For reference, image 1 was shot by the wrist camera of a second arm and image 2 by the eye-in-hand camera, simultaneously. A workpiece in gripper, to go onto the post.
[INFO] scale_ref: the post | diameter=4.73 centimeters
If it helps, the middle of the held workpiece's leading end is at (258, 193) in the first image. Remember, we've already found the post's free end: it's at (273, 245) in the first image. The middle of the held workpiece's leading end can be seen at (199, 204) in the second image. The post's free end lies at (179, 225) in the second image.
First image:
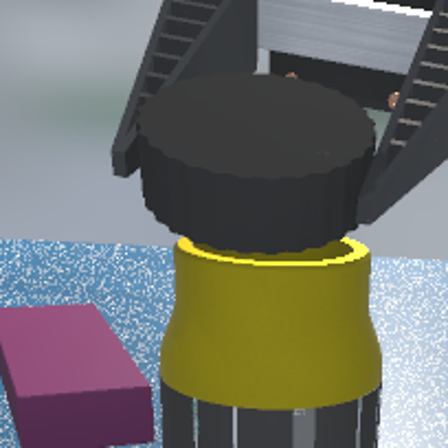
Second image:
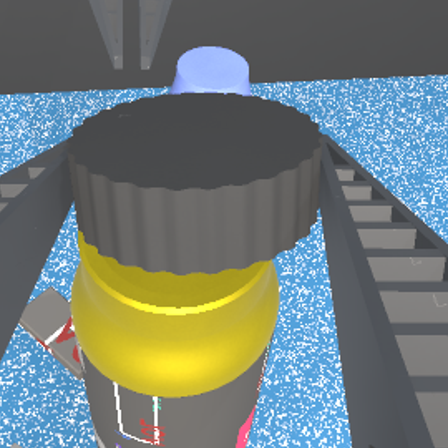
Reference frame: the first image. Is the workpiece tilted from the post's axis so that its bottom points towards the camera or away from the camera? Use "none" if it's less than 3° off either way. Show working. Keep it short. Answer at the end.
If it were straight, the workpiece would be seen about 82° from end-on
It's seen about 62° from end-on
Its top leans 82 - 62 = 20° towards the camera, so its bottom points away from the camera
=> away
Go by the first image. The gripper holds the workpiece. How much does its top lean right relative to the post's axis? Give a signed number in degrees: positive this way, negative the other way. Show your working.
Bottom at (258, 193)
10 mm back along its center line: (258, 153)
If it were straight, that would be at (258, 149)
The difference has a component of 0.1 px right
At about 4.35 px/mm, that's 0.1 / 4.35 = 0.0 mm
Its top leans asin(0.0 / 10) = 0° that way
=> 0
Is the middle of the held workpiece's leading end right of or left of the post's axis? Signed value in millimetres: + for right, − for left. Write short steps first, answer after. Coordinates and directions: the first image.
Bottom at (258, 193), post at (273, 245)
Gap along the axis ≈ 11.2 mm
Pushed straight on, it lands at (257, 241)
Its miss has a component of 15.9 px left
Scale that way ≈ 4.17 px/mm
Offset = 15.9 / 4.17 = 3.8 mm
=> -3.8
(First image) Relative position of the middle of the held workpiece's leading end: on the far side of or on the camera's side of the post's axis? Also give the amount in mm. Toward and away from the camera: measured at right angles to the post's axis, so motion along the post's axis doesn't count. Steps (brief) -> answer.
The first image: bottom at (258, 193), post at (273, 245)
The second image: bottom at (199, 204), post at (179, 225)
Let g be the gap along the axis, d the offset away from the first image's camera, and s the offset to the right in the first image
s ≈ -3.8 mm
In the first image it looks 11.7 mm out along the axis: 0.98 g + 0.19 d = 11.7
In the second image it looks 4.7 mm out along the axis: 0.63 g - 0.76 d - 0.15 s = 4.7
Solving: g = 11.2 mm, d = 3.8 mm
=> 3.8 mm to the far side
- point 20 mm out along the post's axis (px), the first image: (274, 157)
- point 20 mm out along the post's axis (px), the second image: (180, 167)
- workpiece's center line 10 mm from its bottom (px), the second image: (198, 164)
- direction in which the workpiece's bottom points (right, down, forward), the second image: [-0.01, 0.91, 0.41]
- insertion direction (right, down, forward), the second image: [-0.11, 0.72, 0.69]
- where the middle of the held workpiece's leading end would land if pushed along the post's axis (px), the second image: (198, 235)
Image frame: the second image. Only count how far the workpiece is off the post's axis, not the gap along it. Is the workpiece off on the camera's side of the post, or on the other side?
the camera's side
